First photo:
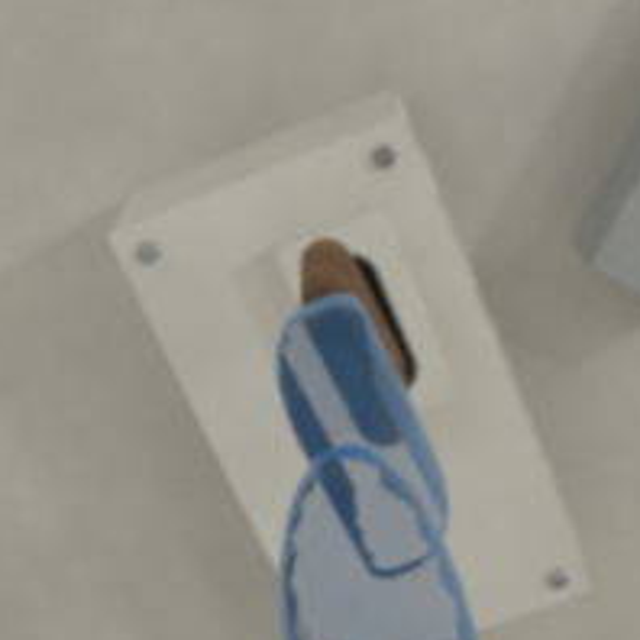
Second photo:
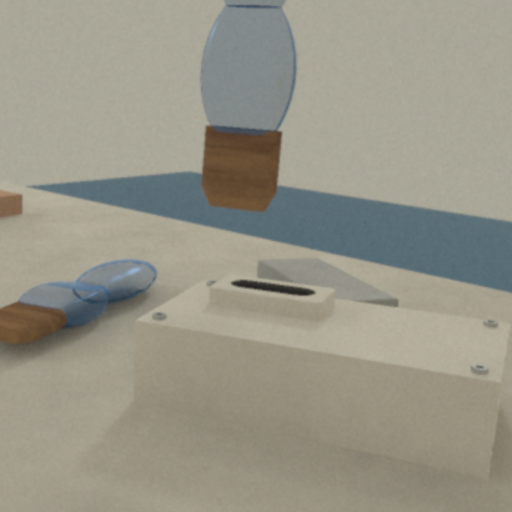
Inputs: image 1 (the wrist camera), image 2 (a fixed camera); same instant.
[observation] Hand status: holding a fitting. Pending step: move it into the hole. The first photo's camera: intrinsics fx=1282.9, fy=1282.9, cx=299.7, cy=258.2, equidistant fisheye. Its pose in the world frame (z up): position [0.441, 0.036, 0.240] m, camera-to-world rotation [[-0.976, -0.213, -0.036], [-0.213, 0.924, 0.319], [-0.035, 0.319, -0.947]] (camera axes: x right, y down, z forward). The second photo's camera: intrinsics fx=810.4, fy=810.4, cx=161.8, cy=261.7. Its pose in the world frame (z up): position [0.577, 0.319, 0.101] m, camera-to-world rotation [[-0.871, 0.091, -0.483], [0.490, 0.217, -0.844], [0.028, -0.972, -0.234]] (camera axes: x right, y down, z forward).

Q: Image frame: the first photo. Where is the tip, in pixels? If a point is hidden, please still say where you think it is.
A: [350, 299]
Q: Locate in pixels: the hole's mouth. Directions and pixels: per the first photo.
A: [369, 327]
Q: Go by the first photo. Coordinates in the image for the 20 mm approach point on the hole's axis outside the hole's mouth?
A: [370, 373]
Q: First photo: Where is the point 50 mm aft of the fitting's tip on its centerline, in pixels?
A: [366, 454]
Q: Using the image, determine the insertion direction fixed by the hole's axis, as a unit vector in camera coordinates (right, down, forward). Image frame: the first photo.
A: [0.03, -0.32, 0.95]
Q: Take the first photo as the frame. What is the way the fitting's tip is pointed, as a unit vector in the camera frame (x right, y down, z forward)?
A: [0.00, -0.33, 0.94]
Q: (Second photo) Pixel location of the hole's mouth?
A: [272, 287]
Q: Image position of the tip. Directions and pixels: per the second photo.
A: [236, 207]
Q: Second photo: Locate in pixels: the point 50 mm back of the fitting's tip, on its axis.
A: [249, 51]
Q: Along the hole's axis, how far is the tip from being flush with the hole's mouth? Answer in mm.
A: 24.6 mm
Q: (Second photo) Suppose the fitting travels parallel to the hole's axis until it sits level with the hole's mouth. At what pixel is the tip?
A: [233, 280]
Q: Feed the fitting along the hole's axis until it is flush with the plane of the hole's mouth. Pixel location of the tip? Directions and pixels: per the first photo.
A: [350, 248]
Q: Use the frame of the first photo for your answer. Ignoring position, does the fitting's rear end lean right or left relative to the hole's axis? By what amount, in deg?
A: right, 2 deg
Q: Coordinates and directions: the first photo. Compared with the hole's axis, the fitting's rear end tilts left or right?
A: right
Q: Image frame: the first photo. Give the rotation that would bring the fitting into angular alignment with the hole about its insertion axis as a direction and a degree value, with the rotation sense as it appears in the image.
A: clockwise 2 deg
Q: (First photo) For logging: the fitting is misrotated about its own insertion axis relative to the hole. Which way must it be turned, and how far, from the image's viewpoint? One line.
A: clockwise 2 degrees
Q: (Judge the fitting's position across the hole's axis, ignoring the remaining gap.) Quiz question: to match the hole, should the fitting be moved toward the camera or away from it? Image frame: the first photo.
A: Away from it
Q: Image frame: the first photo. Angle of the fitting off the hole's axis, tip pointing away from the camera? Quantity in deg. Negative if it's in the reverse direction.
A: -1
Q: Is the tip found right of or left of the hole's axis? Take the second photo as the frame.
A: left
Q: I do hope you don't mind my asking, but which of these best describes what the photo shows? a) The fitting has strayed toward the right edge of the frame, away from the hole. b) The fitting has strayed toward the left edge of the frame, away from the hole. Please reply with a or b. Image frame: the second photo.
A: b
